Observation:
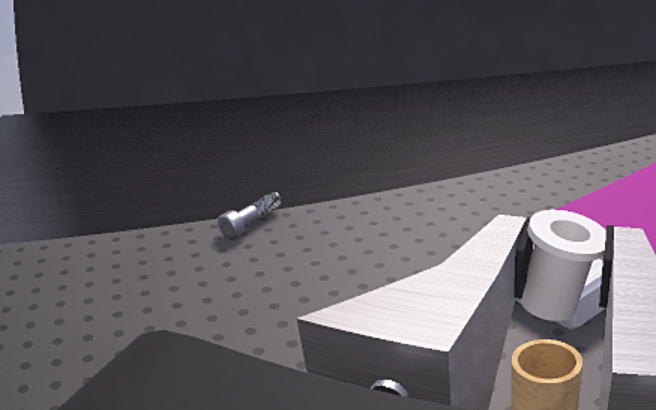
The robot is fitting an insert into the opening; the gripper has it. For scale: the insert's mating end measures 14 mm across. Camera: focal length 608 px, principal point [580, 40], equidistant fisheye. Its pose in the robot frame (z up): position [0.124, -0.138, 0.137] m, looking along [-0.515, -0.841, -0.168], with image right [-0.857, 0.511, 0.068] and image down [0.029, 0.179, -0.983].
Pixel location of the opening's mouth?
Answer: [547, 360]
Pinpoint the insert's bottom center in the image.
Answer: [548, 302]
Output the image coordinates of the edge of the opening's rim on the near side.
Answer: [546, 378]
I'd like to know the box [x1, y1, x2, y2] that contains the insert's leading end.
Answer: [519, 285, 575, 320]
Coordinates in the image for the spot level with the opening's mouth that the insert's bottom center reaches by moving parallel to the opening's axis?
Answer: [544, 362]
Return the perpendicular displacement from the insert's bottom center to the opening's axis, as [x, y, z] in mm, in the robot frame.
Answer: [-1.0, -0.6, 0.0]
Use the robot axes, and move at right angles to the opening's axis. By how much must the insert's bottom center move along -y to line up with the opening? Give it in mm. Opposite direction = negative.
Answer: 0.6
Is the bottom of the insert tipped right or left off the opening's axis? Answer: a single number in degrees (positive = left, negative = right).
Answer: 11
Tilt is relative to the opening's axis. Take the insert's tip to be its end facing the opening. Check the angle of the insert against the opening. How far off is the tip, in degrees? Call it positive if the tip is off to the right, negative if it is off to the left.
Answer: -11°
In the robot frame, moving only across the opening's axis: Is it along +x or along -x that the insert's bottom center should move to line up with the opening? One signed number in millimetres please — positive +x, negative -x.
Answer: -1.0
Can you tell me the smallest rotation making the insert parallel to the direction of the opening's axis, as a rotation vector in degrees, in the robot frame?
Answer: [7, 9, 0]
